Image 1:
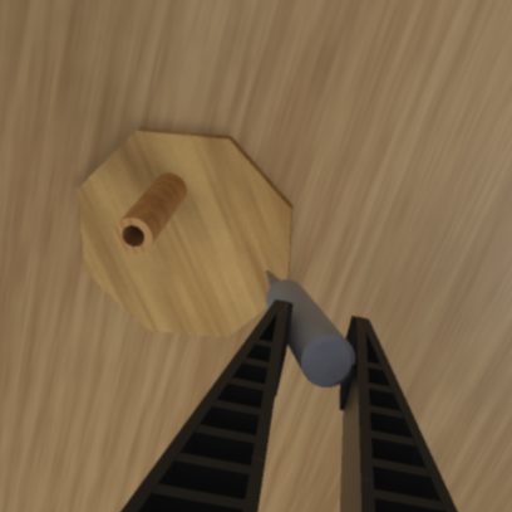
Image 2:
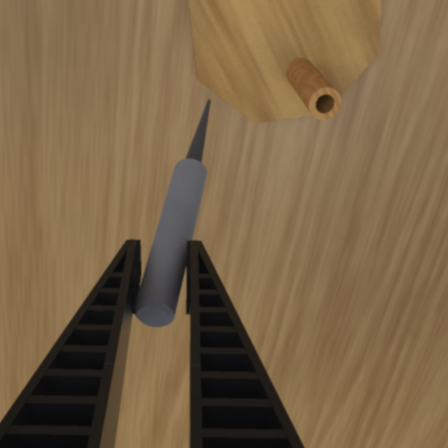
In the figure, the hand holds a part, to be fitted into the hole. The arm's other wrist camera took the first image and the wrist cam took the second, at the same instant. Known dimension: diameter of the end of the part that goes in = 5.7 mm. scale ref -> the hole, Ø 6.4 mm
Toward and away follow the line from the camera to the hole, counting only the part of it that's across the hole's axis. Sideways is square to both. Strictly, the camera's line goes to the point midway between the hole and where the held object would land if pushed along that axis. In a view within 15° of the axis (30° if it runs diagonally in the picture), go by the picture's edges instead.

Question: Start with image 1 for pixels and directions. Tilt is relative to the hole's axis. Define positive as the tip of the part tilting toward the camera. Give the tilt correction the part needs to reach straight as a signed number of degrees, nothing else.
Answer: 19
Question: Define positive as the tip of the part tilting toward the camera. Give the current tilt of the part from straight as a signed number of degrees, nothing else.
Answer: -19
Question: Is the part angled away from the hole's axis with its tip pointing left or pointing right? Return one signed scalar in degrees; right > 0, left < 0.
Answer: -6
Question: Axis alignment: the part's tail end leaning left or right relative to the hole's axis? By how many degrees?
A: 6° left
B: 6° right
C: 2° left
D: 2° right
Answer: B
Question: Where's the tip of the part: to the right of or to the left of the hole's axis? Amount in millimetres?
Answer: right, 37.7 mm
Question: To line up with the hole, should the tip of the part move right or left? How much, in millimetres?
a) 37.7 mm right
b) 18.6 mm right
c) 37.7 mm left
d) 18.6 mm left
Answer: c
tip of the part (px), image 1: [267, 272]
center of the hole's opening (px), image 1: [133, 236]
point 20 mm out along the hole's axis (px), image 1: [112, 263]
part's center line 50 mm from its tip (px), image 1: [293, 309]
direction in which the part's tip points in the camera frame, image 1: [-0.20, -0.30, 0.93]
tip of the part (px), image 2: [209, 100]
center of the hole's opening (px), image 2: [324, 103]
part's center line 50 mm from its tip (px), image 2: [184, 197]
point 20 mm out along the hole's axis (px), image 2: [339, 122]
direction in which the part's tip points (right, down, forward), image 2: [0.17, -0.75, 0.64]
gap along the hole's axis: 0.3 mm
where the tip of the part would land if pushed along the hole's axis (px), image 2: [209, 100]
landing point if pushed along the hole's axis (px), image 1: [267, 271]
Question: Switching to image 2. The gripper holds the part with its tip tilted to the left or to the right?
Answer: The tip is tilted to the right.
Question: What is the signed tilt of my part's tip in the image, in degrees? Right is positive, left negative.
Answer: 18°
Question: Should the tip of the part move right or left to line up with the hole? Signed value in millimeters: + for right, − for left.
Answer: 32.9
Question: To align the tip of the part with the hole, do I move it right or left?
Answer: right
